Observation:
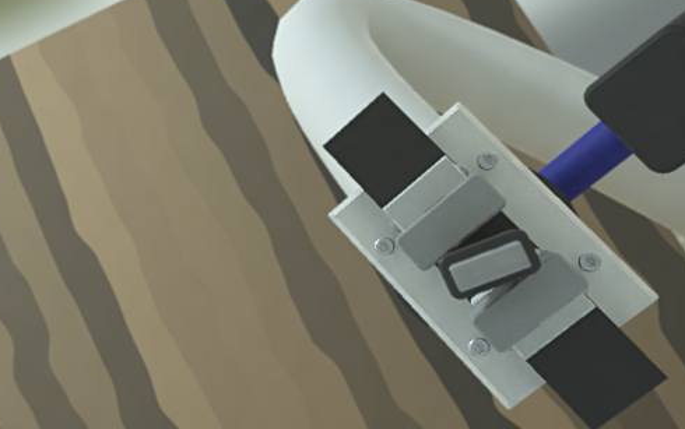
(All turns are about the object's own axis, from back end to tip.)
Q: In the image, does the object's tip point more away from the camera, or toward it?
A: toward
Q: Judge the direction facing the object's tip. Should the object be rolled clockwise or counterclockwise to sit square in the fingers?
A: counterclockwise
